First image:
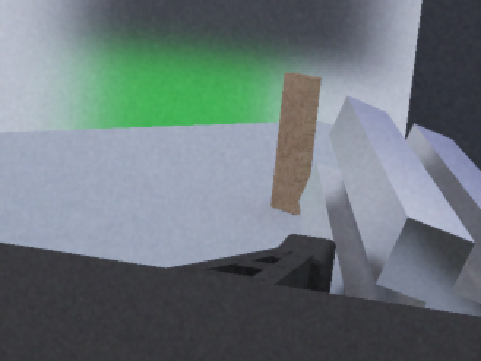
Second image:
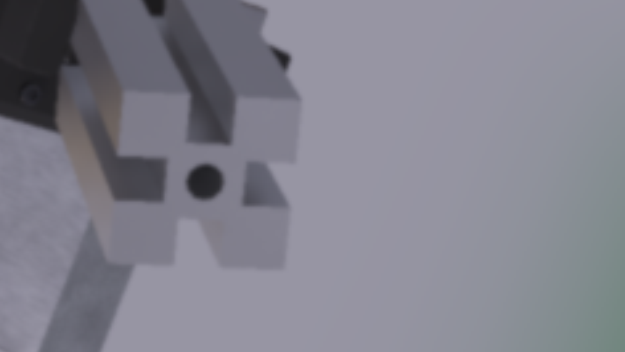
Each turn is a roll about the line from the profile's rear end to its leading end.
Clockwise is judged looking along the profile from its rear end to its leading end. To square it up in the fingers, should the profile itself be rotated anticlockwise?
yes
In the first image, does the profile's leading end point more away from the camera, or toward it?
away
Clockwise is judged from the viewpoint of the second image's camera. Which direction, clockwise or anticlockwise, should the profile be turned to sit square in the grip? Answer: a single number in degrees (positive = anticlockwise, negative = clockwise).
-18
